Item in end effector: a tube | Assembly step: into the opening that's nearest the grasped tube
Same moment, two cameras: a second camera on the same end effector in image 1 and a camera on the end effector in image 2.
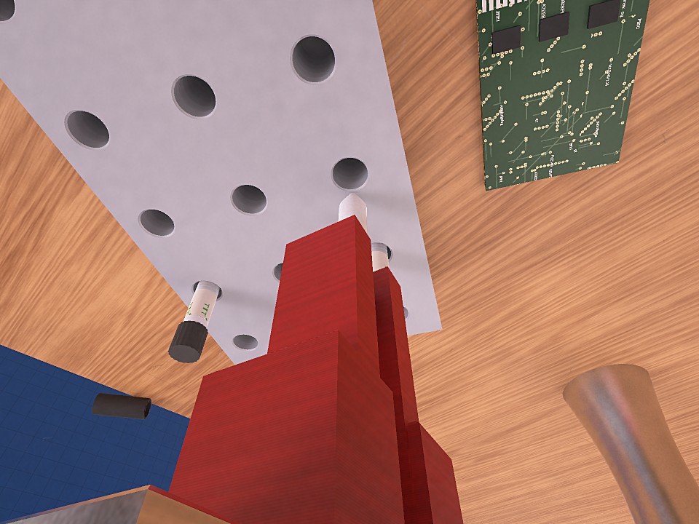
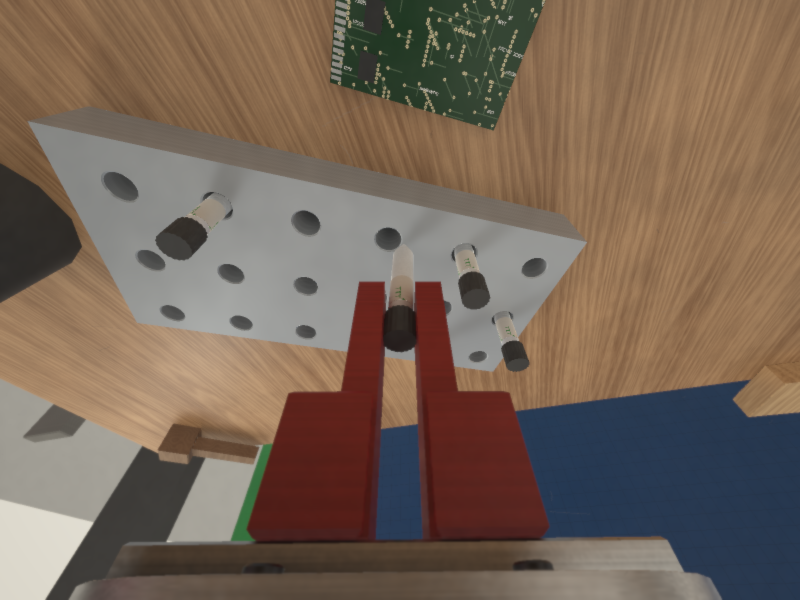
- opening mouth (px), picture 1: (350, 174)
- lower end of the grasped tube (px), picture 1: (352, 195)
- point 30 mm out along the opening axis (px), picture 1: (350, 232)
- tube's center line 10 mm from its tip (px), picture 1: (352, 212)
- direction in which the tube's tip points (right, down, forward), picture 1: [0.00, -0.65, 0.76]
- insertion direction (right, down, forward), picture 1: [-0.01, -0.66, 0.75]
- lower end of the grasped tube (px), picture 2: (403, 246)
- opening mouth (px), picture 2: (388, 239)
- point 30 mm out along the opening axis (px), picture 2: (384, 283)
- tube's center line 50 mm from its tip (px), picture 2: (399, 331)
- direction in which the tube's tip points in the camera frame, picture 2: [0.02, -0.67, 0.74]
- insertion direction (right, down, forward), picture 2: [0.00, -0.67, 0.74]
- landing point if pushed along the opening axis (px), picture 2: (403, 245)
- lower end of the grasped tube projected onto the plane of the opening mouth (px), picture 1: (352, 194)

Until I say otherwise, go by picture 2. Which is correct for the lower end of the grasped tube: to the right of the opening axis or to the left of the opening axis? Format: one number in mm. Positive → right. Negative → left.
7

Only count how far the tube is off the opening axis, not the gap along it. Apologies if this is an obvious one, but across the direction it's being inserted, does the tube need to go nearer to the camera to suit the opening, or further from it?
nearer

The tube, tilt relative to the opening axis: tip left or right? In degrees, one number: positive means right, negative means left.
1.2

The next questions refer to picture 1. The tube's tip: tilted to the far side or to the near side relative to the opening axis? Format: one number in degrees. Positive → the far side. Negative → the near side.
1.0

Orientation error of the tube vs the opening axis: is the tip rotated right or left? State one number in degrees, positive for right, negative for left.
0.6
